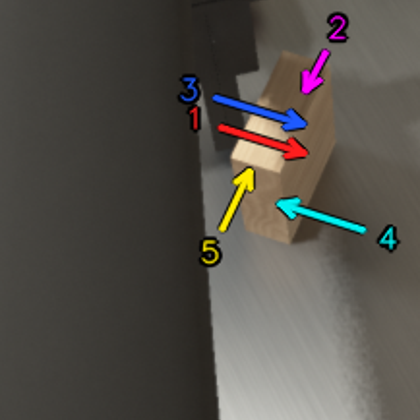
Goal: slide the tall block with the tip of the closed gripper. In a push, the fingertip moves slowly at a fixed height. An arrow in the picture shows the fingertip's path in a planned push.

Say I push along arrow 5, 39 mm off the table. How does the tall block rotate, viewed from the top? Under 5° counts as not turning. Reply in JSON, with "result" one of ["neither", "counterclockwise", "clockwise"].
{"result": "clockwise"}
